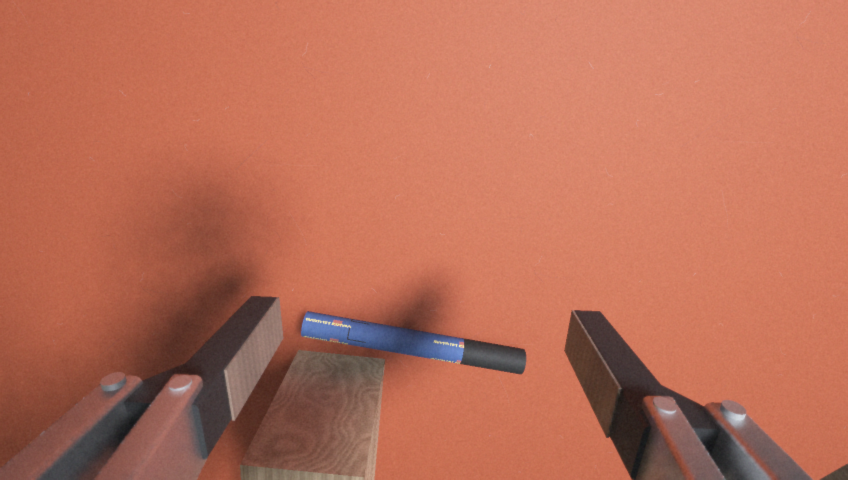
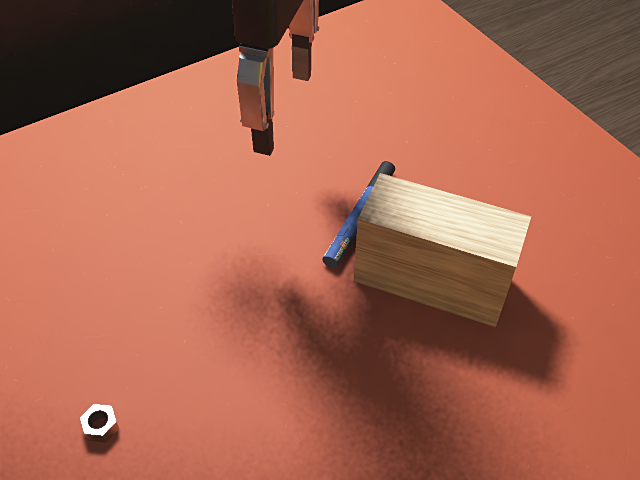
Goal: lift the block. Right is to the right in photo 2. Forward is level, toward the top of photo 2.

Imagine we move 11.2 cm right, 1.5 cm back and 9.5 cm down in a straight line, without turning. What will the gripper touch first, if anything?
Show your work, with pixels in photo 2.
Path of the gripper's tip: [283, 111] to [398, 195]
Height above the table: 11.2 cm to 1.8 cm
After 11.5 cm, a finger hits the block at [369, 200].
Answer: The block
